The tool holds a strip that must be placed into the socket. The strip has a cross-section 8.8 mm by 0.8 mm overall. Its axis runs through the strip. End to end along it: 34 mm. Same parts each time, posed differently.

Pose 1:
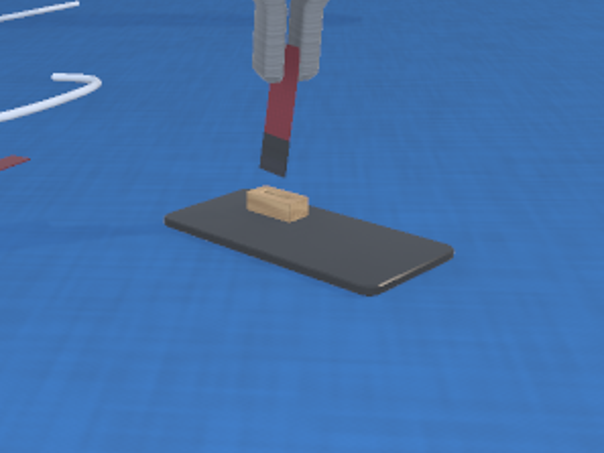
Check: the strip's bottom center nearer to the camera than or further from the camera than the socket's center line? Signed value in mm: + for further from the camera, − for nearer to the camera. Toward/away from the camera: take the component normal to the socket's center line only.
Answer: 1.1
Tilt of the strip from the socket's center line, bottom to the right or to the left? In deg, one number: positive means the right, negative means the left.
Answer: -6.6
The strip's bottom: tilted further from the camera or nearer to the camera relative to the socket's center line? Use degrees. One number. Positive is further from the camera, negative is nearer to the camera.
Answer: 1.3

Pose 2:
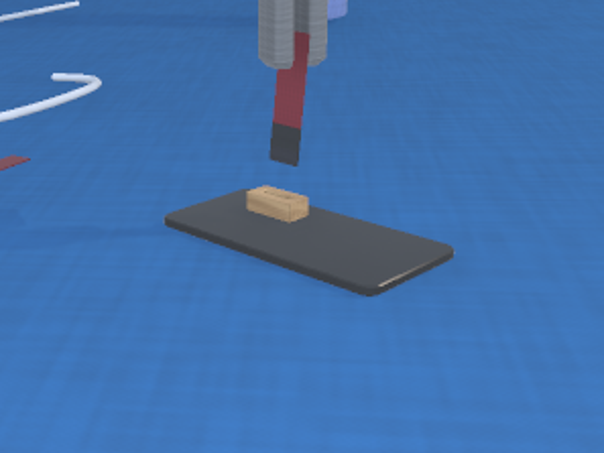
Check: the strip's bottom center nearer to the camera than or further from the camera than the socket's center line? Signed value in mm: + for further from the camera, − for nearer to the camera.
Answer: -0.7
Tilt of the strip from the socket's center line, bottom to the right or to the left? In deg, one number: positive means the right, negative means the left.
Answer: -4.5

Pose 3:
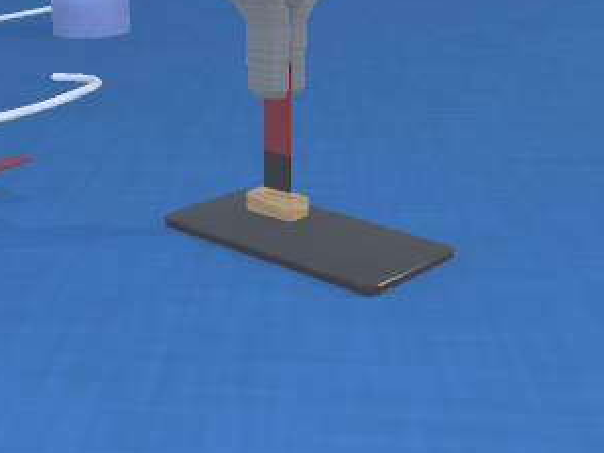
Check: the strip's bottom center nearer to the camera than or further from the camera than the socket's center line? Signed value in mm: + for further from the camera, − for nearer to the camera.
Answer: 0.0
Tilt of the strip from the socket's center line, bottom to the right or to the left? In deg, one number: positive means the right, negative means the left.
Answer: 0.0
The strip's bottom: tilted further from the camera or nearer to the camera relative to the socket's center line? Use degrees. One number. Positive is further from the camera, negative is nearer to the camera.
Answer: 0.0

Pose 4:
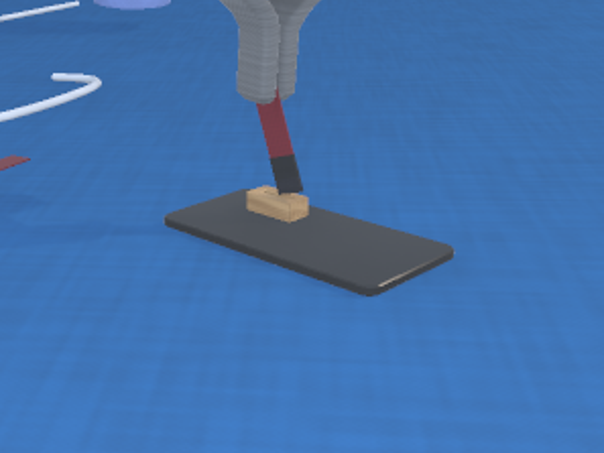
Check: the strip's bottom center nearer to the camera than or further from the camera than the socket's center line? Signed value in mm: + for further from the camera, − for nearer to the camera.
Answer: -3.5
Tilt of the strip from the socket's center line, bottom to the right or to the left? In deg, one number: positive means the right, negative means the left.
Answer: 14.5
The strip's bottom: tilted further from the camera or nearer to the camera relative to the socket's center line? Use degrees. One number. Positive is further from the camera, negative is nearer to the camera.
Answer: -11.1

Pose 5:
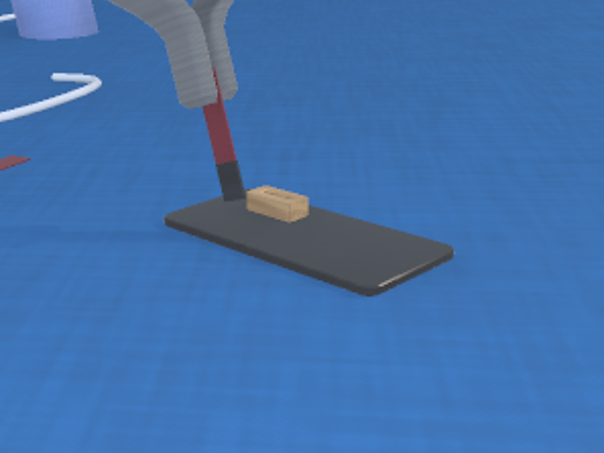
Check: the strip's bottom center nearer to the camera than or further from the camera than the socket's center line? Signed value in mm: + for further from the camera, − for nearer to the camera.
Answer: -9.2
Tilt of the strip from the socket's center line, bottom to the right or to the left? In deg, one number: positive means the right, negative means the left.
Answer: 12.9
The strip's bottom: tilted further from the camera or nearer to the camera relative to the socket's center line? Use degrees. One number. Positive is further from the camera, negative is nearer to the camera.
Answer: -14.3

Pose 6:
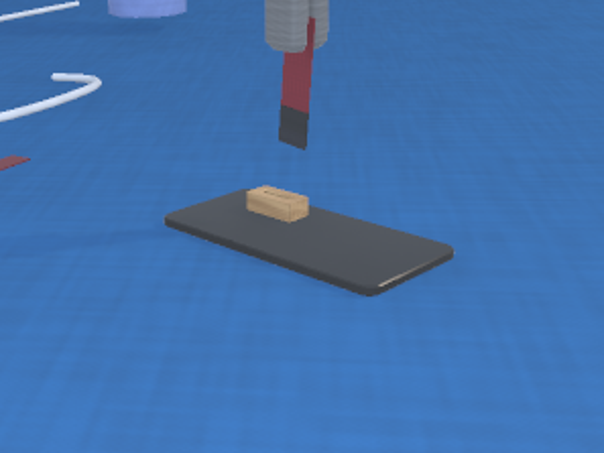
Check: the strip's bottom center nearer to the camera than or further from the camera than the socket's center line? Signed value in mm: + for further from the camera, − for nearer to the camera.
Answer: -1.3
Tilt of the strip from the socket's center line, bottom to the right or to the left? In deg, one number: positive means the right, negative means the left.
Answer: -2.8
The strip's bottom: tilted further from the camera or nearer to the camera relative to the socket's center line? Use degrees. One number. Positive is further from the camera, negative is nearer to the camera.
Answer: 7.6

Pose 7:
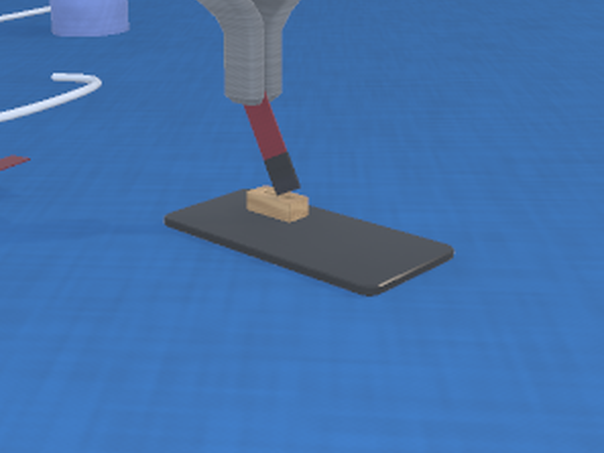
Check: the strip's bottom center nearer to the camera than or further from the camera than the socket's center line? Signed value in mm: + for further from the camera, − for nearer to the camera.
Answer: -4.3
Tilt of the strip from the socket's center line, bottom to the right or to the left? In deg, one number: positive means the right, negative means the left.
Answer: 20.5
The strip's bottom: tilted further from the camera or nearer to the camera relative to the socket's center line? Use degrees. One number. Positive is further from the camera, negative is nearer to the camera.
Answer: -16.6

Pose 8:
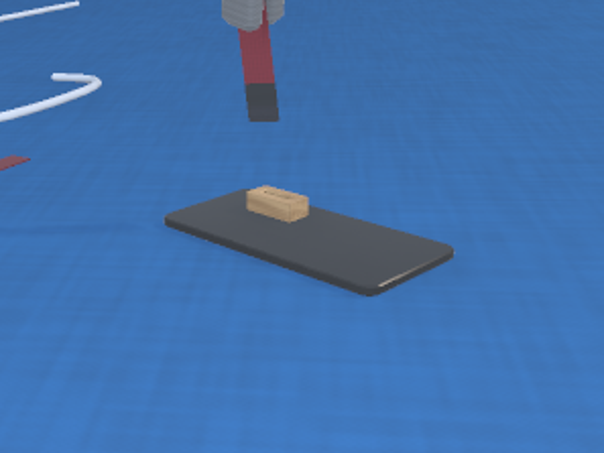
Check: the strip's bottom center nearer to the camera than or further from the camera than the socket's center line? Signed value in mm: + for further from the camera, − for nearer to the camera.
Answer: 3.2
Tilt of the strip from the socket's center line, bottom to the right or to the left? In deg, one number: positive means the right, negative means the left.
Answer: 6.7
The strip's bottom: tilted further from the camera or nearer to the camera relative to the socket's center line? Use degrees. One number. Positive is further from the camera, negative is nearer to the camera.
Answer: -1.9
